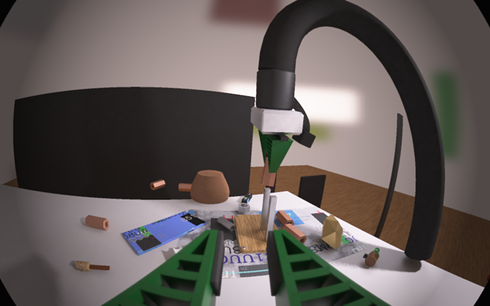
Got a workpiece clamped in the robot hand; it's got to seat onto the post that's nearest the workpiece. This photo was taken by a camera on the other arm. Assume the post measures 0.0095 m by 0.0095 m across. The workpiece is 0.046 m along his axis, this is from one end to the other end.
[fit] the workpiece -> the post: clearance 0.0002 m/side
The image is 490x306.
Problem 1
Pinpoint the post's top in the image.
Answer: [267, 188]

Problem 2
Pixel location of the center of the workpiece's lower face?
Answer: [266, 185]

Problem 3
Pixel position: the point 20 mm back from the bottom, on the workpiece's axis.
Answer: [269, 173]

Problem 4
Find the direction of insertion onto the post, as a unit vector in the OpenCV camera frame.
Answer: [-0.07, 0.99, 0.12]

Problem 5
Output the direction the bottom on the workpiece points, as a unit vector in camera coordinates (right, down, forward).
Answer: [-0.20, 0.97, -0.11]

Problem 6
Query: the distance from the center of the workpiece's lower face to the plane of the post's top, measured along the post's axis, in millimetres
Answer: 7 mm

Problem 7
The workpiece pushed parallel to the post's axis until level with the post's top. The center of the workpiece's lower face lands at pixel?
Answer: [266, 188]

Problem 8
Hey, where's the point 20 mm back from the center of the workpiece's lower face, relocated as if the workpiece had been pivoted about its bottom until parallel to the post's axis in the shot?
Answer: [268, 173]

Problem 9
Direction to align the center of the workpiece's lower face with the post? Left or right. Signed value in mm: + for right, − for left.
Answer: 1

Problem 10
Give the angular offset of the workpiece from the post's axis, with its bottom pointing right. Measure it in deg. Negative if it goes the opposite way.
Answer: -6

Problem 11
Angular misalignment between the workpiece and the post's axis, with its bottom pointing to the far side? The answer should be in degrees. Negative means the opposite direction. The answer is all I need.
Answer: -14

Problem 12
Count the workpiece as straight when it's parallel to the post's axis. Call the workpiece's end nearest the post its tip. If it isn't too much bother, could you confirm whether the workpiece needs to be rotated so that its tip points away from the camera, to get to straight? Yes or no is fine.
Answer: Yes

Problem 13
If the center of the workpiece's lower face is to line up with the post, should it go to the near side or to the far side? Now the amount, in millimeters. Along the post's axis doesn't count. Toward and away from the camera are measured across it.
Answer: Unclear from this view: probably between 4 mm to the near side and 19 mm to the far side. A closer look or another angle would help.

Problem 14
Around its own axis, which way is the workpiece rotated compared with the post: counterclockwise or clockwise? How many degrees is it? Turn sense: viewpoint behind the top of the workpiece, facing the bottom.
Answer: Hard to tell from this view: somewhere between 34° clockwise and 3° counterclockwise. A closer look or another angle would help.
